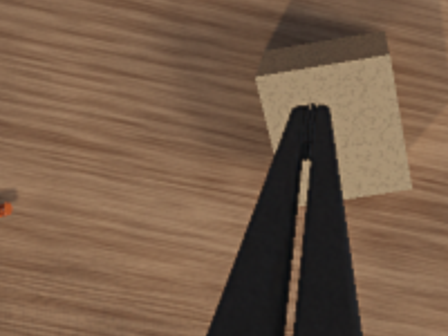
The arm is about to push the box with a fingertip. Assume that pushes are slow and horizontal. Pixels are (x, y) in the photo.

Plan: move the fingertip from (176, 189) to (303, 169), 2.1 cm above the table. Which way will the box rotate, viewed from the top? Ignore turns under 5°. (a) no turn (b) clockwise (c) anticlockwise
c
